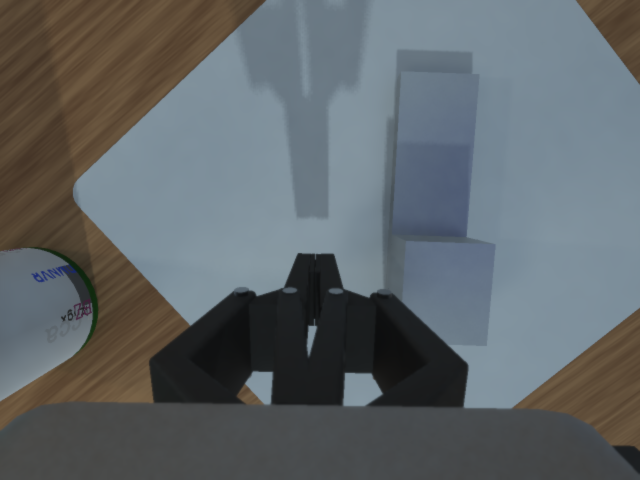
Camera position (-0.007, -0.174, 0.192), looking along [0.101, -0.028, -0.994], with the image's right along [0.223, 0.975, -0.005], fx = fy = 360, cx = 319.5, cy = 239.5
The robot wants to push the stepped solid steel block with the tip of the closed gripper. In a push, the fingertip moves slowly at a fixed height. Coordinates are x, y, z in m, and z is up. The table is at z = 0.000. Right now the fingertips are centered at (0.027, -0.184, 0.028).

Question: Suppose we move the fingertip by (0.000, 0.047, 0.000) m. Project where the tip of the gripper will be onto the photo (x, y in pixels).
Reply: (414, 255)

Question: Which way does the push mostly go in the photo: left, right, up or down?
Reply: right

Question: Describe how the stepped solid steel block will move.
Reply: It slides along with almost no turn.

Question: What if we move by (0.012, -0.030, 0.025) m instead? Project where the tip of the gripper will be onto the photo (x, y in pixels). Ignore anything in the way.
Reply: (248, 336)
